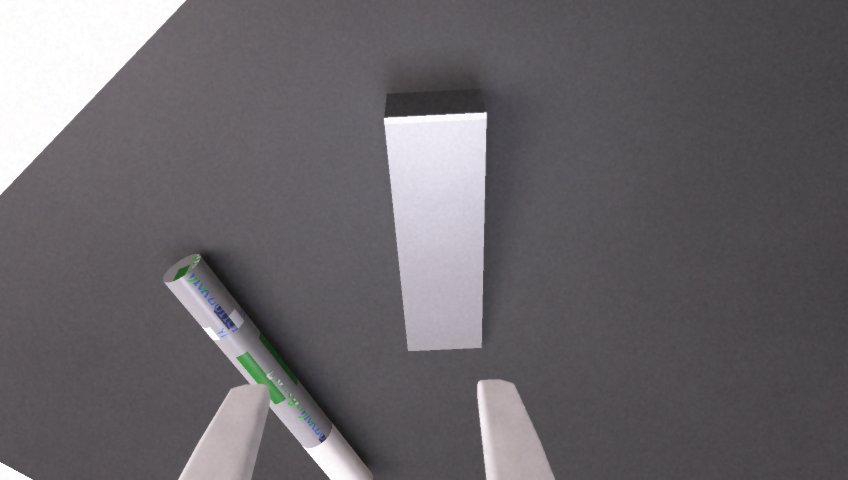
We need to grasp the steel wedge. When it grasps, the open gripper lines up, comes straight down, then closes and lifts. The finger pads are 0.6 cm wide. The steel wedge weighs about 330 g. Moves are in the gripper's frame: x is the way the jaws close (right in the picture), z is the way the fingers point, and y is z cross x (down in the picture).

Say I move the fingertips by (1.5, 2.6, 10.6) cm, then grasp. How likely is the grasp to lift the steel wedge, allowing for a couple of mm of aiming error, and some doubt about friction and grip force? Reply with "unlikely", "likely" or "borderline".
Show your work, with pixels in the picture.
Open fingertips: (380, 223) and (493, 221)
Their height above the table: 1.0 cm
Way in: clear.
The fingers overlap it by 0.5 cm from their tips.
Width at the pads: 3.0 cm
Once gripped, the pads press on it head-on.
Weight: about 330 g
Center of mass: (438, 211), 0.3 cm horizontally from the middle of where it's gripped
The pads can hold that.
Answer: likely

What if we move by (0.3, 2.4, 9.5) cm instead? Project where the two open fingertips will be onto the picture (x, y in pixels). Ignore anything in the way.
(342, 234) and (460, 232)

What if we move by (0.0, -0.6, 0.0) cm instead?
(264, 370) and (478, 366)
